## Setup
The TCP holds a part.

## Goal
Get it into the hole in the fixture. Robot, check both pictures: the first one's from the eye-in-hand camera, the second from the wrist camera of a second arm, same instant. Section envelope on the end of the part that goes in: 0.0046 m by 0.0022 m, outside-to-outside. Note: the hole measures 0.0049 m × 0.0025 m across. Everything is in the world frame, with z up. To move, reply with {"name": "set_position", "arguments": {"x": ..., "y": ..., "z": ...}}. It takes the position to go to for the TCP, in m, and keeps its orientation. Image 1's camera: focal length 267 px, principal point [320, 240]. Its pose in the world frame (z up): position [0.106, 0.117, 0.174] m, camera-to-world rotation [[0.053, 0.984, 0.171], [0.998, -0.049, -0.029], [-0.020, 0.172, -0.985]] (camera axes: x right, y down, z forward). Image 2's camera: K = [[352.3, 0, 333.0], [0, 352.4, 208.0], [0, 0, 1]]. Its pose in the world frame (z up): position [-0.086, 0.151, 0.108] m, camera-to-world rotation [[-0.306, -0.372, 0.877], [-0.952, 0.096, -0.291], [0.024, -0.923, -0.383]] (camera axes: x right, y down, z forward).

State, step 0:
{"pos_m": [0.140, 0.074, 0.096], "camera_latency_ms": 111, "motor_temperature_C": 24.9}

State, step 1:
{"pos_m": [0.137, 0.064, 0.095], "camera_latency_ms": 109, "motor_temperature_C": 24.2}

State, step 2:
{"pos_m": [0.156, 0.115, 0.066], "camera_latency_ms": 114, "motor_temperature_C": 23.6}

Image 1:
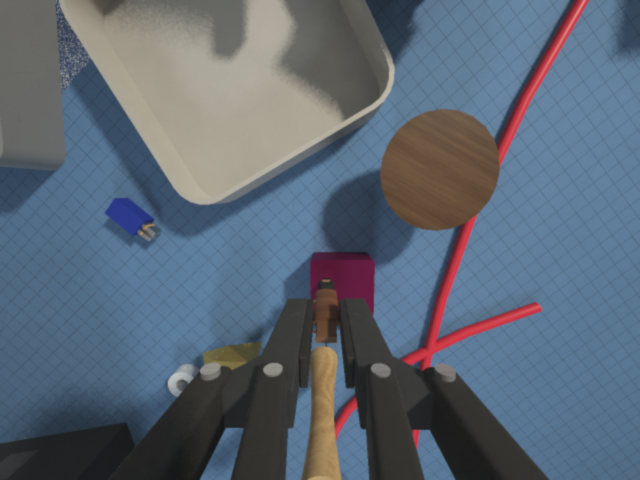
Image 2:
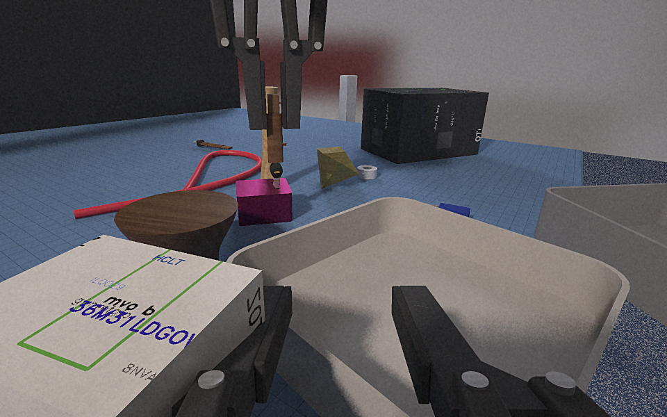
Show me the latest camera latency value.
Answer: 114 ms
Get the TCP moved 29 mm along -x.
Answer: {"name": "set_position", "arguments": {"x": 0.127, "y": 0.115, "z": 0.066}}
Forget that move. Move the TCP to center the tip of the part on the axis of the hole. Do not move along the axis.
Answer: {"name": "set_position", "arguments": {"x": 0.156, "y": 0.115, "z": 0.066}}
